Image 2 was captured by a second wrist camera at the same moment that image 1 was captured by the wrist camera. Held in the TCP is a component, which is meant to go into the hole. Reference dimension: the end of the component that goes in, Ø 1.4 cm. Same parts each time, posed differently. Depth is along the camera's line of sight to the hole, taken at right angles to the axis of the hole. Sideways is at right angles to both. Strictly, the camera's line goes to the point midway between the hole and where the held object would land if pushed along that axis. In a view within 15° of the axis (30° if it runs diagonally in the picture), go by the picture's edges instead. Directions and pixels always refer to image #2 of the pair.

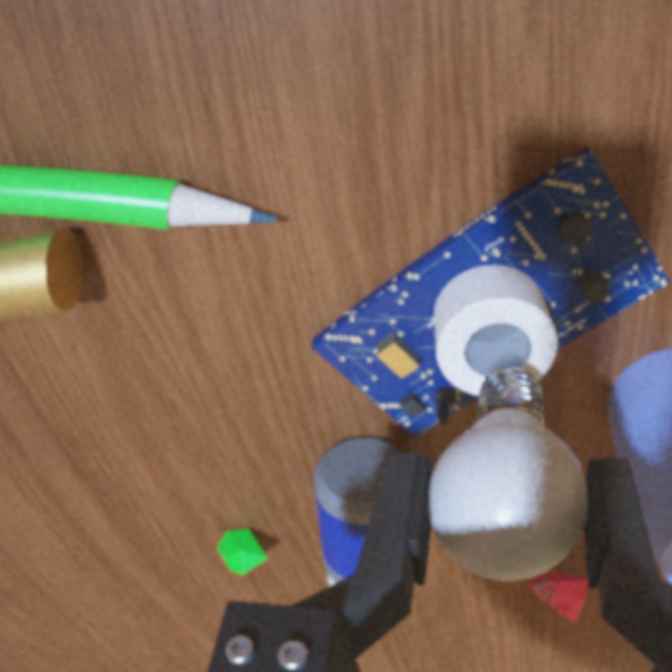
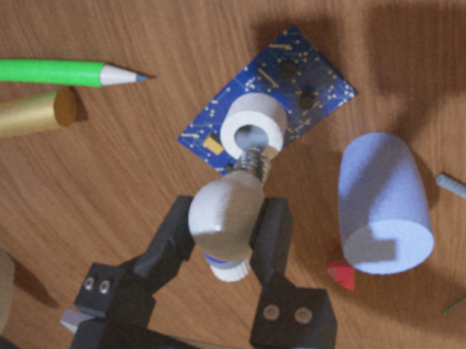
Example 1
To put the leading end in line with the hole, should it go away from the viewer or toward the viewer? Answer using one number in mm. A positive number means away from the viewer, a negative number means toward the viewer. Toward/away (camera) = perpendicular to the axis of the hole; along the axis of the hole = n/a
-4.2
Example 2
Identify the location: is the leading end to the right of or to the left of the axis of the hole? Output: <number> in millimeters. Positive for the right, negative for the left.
4.1
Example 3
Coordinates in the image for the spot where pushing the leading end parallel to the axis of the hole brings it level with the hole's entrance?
[258, 149]

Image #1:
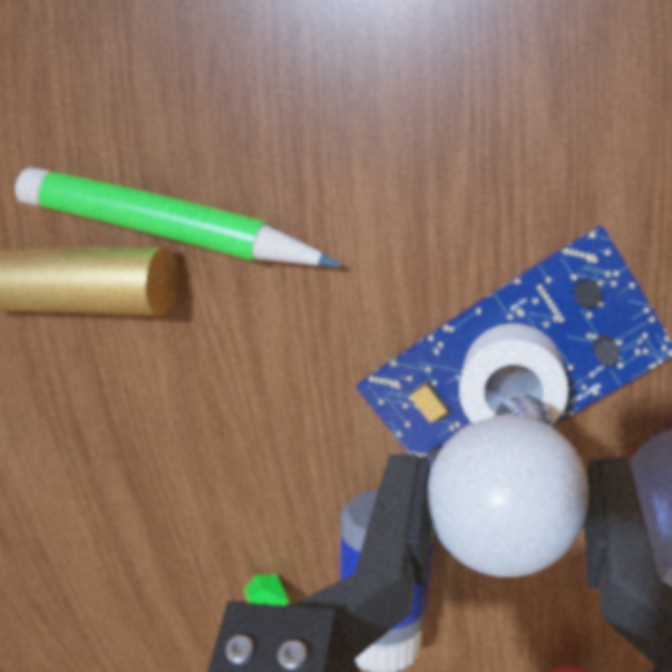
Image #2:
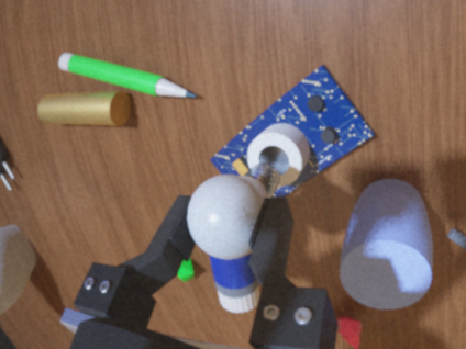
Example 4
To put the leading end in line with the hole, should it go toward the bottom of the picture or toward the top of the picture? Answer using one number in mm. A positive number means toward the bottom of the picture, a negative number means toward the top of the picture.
-0.4
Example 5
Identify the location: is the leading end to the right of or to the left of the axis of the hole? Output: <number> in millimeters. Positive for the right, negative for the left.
2.3
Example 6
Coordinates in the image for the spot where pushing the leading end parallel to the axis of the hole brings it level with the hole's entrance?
[278, 161]

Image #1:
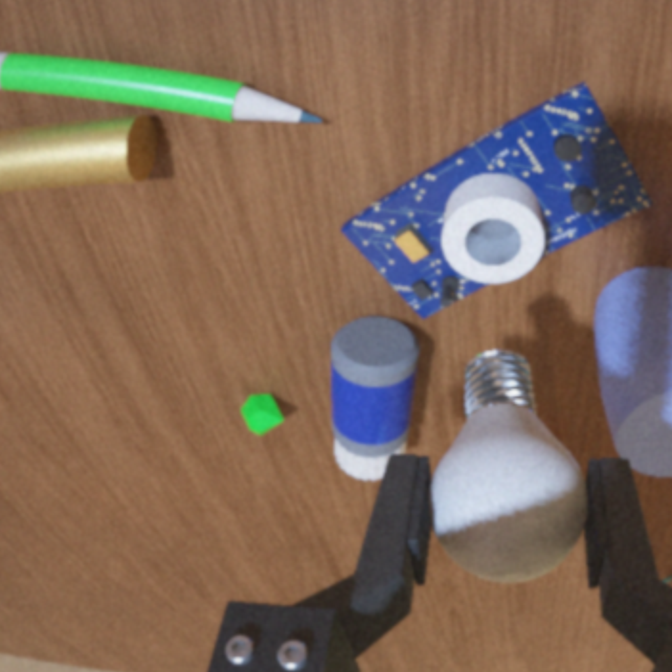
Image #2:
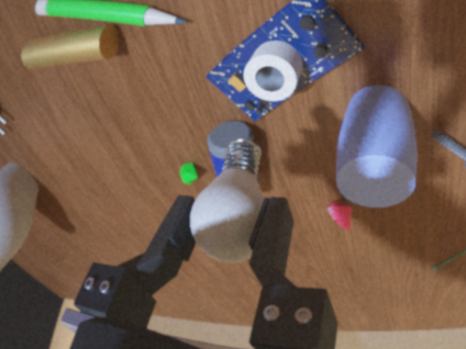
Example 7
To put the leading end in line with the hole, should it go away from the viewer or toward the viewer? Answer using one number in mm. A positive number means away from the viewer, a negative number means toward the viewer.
-2.0
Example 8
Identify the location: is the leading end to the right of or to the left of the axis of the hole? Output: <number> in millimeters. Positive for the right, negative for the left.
2.3
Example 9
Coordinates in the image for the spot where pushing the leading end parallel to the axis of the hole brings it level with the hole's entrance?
[272, 84]

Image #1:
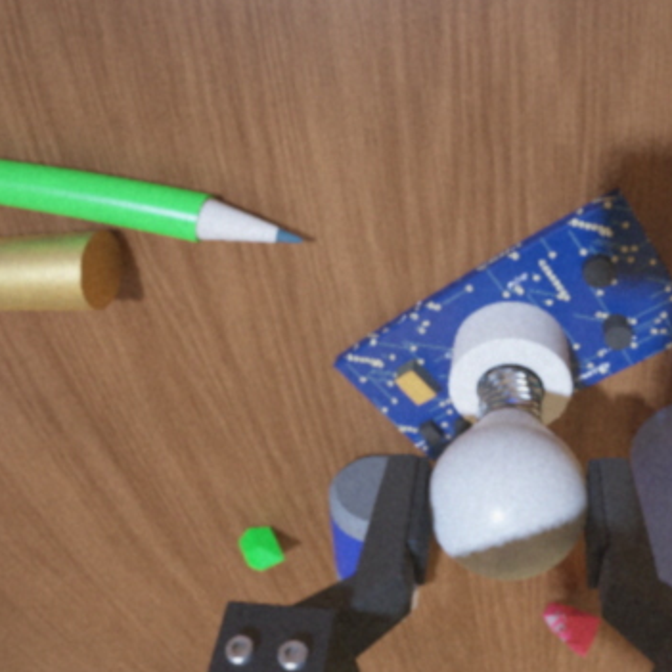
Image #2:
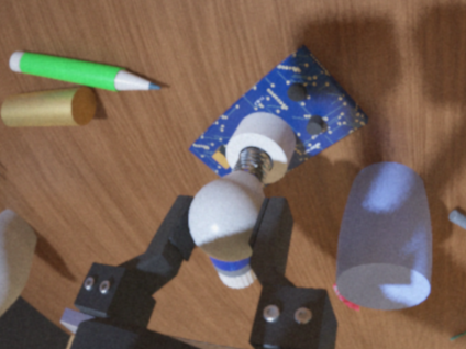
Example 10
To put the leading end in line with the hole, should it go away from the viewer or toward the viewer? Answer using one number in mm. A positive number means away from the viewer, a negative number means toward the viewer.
0.0
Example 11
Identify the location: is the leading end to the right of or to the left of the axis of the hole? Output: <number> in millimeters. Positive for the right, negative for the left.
0.0
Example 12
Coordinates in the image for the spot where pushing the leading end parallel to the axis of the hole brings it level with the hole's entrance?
[255, 160]
